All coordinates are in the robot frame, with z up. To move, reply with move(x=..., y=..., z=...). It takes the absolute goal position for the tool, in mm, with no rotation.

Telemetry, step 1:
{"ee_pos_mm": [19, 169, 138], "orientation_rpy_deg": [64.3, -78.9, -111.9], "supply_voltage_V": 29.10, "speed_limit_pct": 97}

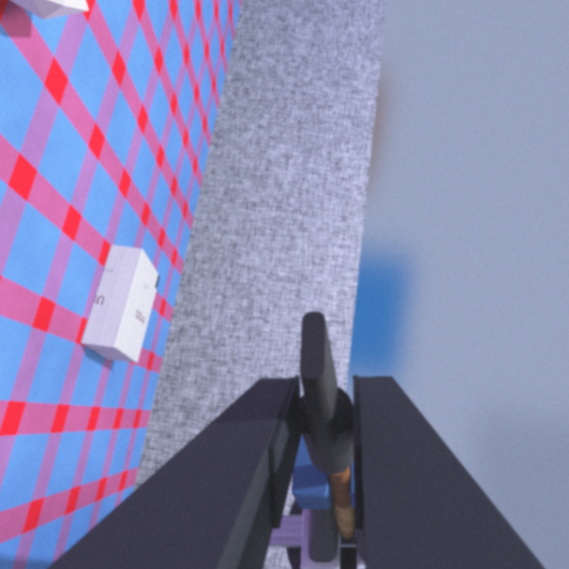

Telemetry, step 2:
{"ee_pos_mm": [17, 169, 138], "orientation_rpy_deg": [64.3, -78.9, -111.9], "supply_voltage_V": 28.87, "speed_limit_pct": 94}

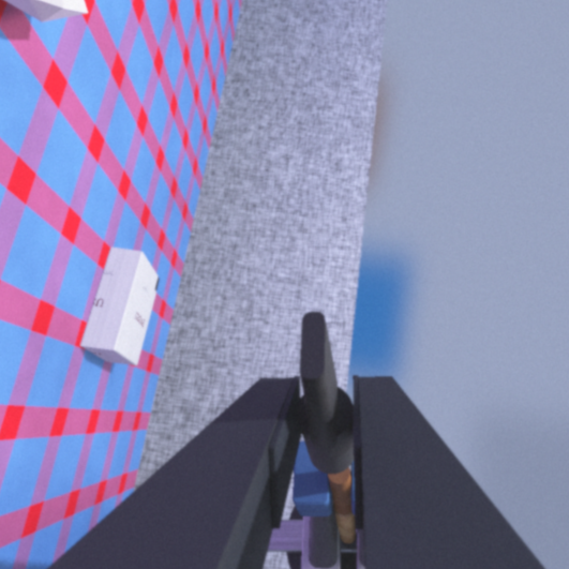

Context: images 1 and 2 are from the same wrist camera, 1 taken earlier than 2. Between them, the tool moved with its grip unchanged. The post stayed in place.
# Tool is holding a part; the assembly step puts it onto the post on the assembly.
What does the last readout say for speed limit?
94%

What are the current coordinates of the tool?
[17, 169, 138]

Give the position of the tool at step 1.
[19, 169, 138]

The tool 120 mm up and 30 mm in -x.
move(x=-13, y=169, z=258)
